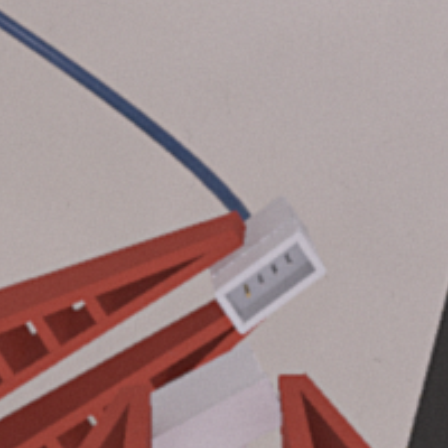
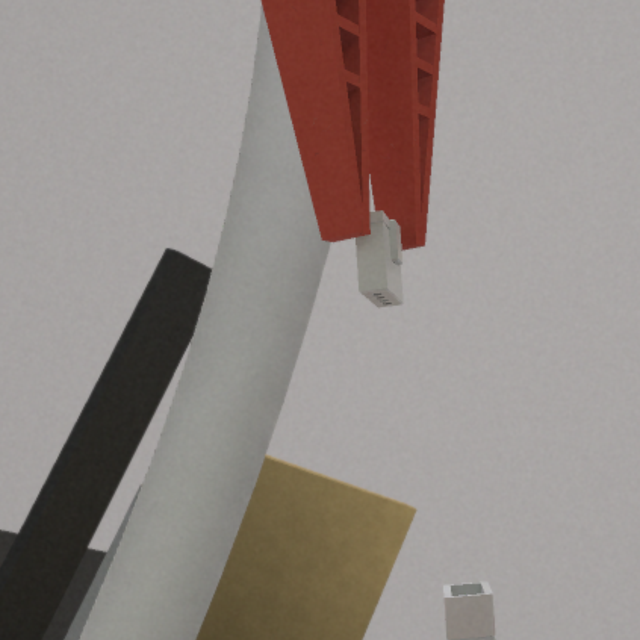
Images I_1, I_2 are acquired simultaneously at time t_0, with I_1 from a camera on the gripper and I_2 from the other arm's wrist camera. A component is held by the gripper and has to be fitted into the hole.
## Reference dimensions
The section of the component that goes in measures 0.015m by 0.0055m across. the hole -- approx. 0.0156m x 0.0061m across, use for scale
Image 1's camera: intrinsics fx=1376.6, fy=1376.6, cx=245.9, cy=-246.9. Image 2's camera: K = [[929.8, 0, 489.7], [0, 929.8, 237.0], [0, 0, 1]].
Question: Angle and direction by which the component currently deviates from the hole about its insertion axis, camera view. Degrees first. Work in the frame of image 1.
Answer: 9.4° clockwise
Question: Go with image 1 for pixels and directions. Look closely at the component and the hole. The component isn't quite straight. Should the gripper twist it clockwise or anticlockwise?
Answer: anticlockwise
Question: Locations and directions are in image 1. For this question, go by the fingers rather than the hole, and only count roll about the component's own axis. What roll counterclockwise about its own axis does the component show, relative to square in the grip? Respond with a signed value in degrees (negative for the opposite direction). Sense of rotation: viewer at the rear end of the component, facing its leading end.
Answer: 22.4
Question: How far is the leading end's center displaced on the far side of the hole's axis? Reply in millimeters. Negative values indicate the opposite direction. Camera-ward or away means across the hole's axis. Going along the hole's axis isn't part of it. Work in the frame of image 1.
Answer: -9
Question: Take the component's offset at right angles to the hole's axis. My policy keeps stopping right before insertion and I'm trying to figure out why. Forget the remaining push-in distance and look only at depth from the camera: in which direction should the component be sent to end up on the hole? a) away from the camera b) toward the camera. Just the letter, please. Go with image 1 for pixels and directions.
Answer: a
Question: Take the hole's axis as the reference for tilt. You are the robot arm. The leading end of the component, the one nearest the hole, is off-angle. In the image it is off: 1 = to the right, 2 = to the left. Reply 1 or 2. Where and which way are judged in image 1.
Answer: 2
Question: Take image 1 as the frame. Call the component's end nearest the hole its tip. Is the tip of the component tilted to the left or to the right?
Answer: The tip is tilted to the left.
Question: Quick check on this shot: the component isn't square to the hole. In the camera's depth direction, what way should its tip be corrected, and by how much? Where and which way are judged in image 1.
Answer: Toward the camera, 2.4°
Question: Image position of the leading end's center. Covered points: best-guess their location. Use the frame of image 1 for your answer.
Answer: [206, 386]
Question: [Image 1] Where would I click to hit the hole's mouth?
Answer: [270, 282]
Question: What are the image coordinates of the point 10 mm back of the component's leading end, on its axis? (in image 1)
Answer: [214, 415]
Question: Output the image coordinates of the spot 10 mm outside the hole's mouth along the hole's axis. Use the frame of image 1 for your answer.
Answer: [277, 303]
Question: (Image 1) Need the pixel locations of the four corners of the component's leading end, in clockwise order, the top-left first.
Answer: [147, 394], [248, 340], [265, 377], [165, 432]
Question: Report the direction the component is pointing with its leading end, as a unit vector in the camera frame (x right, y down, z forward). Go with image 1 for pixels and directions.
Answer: [-0.12, 0.09, 0.99]
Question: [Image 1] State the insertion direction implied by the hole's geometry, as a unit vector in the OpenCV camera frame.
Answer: [-0.10, 0.04, 0.99]
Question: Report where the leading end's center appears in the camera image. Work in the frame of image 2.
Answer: [382, 299]
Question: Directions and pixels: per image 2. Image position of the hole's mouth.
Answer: [466, 589]
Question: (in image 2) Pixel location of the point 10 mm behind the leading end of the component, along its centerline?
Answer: [378, 249]
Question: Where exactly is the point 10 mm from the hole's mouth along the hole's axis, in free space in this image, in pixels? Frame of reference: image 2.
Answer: [463, 534]
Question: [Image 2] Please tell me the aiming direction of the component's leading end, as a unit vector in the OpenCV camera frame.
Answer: [0.10, 0.96, -0.27]
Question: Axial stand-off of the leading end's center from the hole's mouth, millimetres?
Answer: 56 mm
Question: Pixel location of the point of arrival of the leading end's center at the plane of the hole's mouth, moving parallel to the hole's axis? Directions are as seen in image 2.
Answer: [395, 601]
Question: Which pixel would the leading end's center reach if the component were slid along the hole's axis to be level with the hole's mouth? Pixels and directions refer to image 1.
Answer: [185, 252]
